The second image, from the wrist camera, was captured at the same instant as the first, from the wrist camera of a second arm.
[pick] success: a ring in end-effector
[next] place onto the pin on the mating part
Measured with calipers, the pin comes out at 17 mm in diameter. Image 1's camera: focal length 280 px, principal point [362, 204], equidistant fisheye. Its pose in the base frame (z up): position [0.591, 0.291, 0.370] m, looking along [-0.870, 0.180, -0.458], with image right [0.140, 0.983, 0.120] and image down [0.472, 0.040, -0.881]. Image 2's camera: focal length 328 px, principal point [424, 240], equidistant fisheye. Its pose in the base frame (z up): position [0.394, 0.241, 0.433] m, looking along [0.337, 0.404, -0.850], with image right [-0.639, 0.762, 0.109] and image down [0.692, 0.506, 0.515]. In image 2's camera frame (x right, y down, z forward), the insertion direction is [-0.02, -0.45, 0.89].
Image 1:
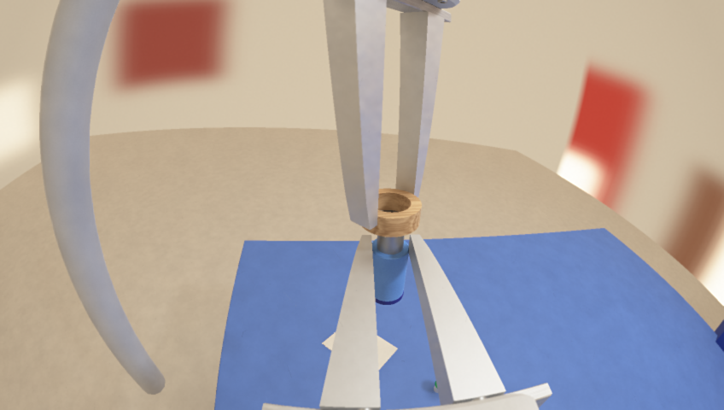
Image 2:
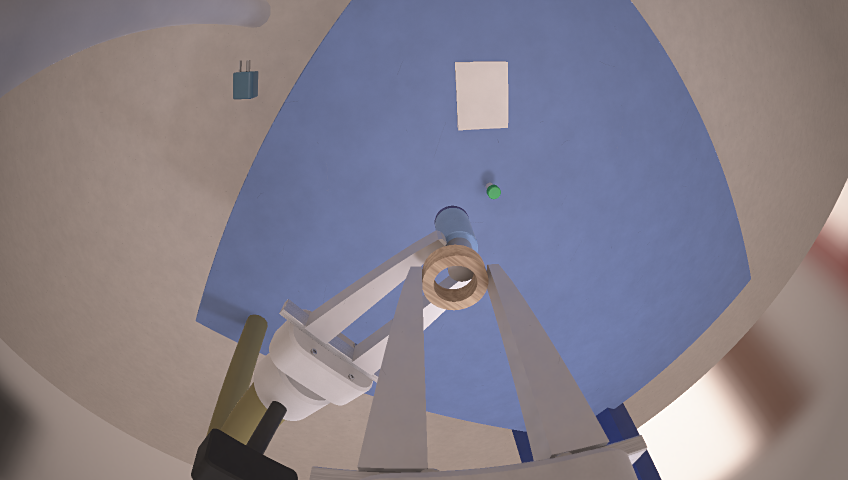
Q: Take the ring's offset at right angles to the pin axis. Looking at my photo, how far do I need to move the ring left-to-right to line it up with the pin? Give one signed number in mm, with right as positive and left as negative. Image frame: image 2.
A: +5.5 mm
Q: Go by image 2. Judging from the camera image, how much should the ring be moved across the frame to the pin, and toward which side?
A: 5.5 mm toward the right
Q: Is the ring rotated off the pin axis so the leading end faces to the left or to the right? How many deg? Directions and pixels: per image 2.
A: 0°
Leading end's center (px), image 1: [389, 219]
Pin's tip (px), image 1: [392, 215]
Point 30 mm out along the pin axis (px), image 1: [395, 168]
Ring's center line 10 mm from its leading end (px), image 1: [390, 204]
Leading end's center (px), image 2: [453, 272]
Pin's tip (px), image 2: [463, 269]
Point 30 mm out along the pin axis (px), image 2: [470, 302]
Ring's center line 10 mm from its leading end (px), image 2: [455, 282]
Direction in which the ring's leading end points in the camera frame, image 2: [-0.02, -0.46, 0.89]
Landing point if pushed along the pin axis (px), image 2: [453, 272]
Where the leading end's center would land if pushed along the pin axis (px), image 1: [389, 220]
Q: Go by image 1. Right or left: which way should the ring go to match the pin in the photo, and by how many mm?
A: Right, 1.6 mm
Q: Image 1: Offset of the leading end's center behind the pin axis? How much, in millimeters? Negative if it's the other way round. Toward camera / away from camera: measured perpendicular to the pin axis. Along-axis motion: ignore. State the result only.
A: -5.3
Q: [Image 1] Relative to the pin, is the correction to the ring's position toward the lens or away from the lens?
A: Away from the lens
